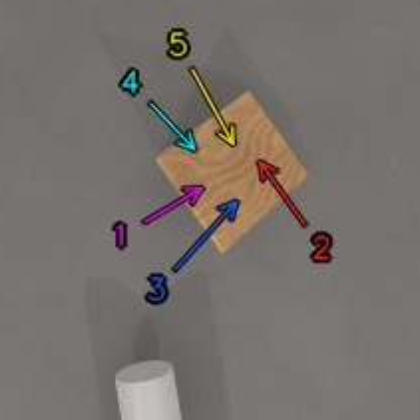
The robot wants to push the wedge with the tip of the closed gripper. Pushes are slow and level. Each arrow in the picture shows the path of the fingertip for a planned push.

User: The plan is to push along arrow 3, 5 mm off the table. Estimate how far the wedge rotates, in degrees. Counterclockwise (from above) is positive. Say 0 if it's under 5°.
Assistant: 17
